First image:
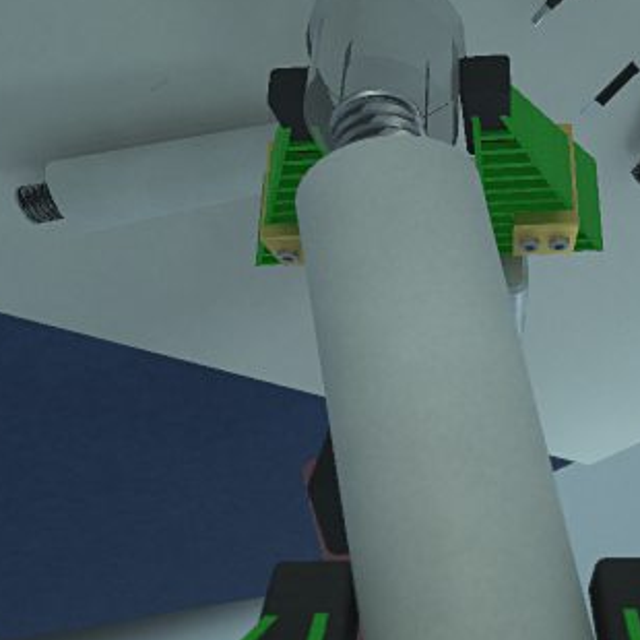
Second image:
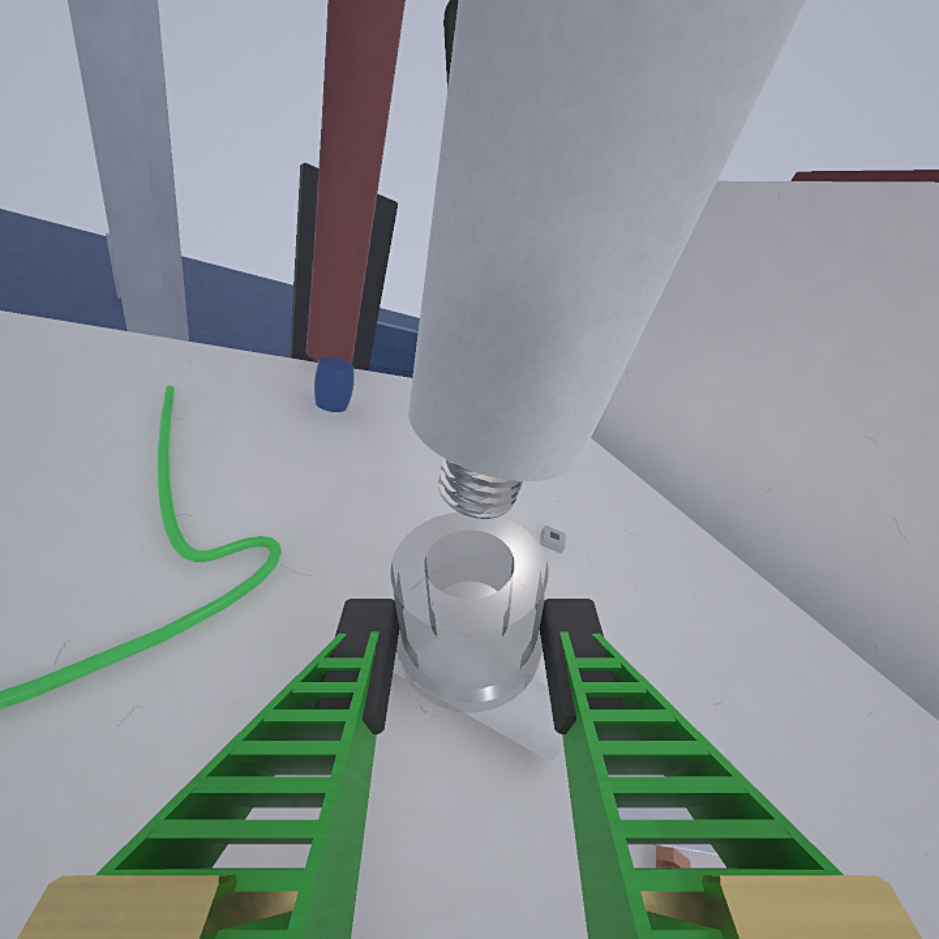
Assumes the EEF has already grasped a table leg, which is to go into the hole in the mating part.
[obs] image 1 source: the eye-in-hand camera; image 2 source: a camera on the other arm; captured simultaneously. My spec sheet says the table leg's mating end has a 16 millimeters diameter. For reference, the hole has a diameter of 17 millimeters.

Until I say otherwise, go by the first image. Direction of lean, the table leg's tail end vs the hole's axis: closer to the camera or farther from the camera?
Farther
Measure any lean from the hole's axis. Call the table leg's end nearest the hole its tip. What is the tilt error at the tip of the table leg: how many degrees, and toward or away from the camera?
3° toward the camera
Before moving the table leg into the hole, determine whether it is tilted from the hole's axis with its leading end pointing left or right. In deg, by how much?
Left, 13°
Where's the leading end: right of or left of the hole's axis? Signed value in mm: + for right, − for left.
-1.4
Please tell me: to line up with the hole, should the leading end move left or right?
Right
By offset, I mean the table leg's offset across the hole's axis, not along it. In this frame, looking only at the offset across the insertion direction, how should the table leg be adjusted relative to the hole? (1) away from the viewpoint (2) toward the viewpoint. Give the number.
1
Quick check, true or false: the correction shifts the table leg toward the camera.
False
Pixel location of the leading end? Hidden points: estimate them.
(375, 122)
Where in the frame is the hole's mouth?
(382, 125)
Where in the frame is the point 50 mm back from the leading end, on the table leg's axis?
(431, 399)
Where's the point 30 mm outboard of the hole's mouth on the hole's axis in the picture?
(372, 255)
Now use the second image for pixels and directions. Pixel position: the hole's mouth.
(469, 560)
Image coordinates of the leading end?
(476, 491)
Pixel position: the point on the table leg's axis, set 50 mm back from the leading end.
(574, 158)
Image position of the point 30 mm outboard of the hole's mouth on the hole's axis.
(469, 413)
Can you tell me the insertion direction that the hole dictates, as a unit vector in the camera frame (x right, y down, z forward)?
[0.00, 0.84, 0.54]
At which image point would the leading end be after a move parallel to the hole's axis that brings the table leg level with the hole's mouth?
(476, 527)
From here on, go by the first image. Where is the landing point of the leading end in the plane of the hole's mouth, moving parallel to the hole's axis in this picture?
(378, 83)
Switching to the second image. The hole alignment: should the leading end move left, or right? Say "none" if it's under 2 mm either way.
none
